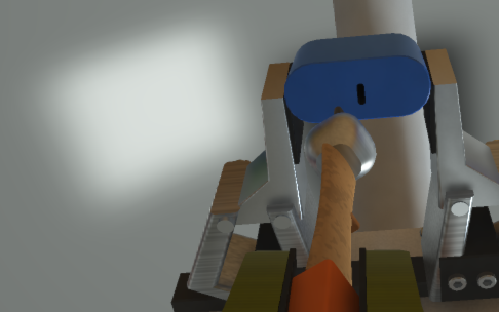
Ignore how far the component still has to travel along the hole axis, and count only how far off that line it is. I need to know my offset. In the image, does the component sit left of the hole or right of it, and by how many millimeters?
Left of it, 4 mm

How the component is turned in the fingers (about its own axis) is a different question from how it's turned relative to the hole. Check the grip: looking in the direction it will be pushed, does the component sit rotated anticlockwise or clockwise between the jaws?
It sits rotated anticlockwise between the jaws.

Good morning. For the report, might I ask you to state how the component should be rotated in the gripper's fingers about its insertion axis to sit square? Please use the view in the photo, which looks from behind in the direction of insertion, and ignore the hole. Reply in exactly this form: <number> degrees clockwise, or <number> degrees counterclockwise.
32 degrees clockwise

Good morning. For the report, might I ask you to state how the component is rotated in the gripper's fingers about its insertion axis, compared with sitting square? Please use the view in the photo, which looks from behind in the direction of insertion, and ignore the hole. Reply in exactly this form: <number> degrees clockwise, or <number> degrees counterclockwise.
32 degrees counterclockwise

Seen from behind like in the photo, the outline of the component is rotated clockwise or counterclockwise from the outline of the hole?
counterclockwise

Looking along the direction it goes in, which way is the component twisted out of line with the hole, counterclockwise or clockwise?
It's twisted 28° counterclockwise out of line.

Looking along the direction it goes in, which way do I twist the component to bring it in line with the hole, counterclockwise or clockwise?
Twist it 28° clockwise.
